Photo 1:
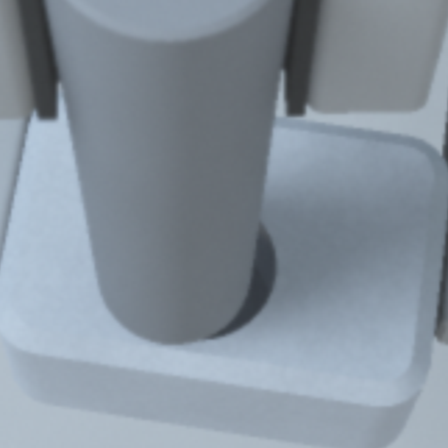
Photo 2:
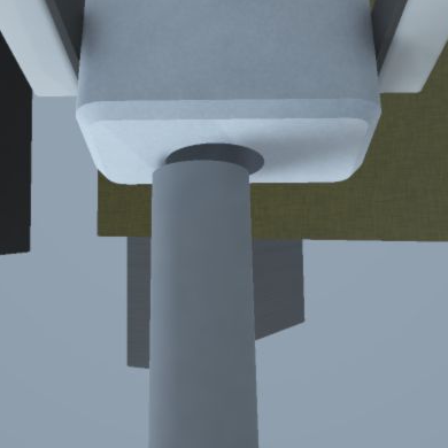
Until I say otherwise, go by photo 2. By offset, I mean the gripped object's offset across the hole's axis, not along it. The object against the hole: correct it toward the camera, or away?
toward the camera
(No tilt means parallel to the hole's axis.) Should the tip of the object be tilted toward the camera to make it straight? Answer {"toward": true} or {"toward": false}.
{"toward": false}
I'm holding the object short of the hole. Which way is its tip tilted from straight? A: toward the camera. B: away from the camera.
A
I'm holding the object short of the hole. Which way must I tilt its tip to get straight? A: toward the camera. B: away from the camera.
B
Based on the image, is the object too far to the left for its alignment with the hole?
Yes
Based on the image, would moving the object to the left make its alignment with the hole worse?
Yes
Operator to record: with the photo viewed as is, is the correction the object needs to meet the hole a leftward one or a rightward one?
Rightward
